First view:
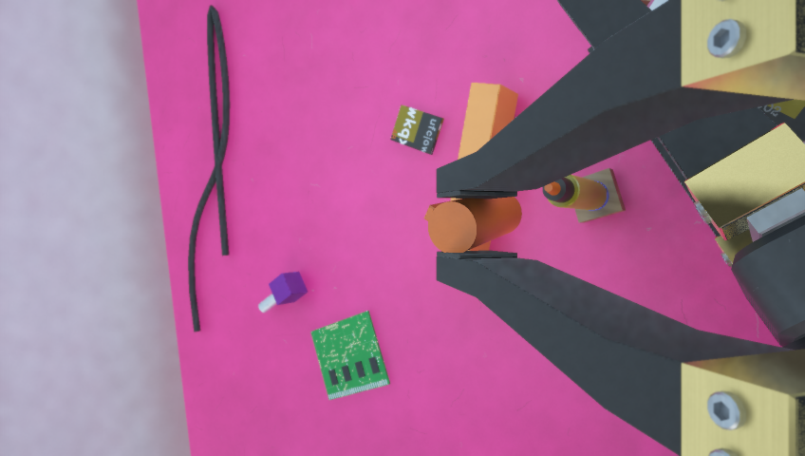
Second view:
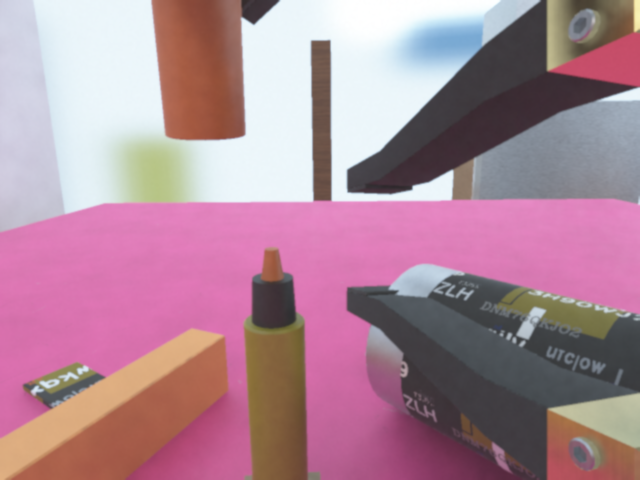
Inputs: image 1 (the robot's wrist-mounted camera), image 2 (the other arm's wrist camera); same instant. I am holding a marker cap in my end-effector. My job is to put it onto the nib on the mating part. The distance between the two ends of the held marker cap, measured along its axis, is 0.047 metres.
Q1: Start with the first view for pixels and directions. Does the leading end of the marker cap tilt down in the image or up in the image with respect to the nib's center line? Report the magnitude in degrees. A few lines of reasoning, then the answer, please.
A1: Leading end at (501, 212)
30 mm back along its center line: (472, 221)
If it were straight, that would be at (467, 211)
The difference has a component of 9.8 px down in the image
At about 2.84 px/mm, that's 9.8 / 2.84 = 3.5 mm
Its tail end leans asin(3.5 / 30) = 7° that way, so its leading end points up in the image
Answer: 7 deg up
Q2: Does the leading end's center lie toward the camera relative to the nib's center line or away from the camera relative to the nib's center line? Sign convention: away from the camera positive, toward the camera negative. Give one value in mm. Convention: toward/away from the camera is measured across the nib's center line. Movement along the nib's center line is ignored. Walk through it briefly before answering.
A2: The first view: leading end at (501, 212), nib at (548, 187)
The second view: leading end at (206, 135), nib at (271, 248)
Let g be the gap along the axis, d the offset away from the first view's camera, and s the offset downward in the first view
s ≈ 12.5 mm
In the first view it looks 16.0 mm out along the axis: 0.32 g + 0.94 d - 0.08 s = 16.0
In the second view it looks 25.5 mm out along the axis: 0.97 g + 0.11 d - 0.22 s = 25.5
Solving: g = 28.2 mm, d = 8.5 mm
Answer: 8.5
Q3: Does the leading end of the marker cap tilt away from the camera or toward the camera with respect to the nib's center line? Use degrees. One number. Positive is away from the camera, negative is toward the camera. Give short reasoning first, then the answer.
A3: Leading end at (501, 212)
30 mm back along its center line: (472, 221)
If it were straight, that would be at (467, 211)
The difference has a component of 6.0 px toward the camera
At about 2.56 px/mm, that's 6.0 / 2.56 = 2.3 mm
Its tail end leans asin(2.3 / 30) = 4° that way, so its leading end points away from the camera
Answer: 4
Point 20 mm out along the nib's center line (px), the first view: (532, 184)
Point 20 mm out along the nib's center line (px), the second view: (268, 169)
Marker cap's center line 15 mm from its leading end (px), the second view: (201, 61)
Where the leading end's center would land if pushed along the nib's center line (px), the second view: (215, 258)
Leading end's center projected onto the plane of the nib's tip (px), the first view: (526, 214)
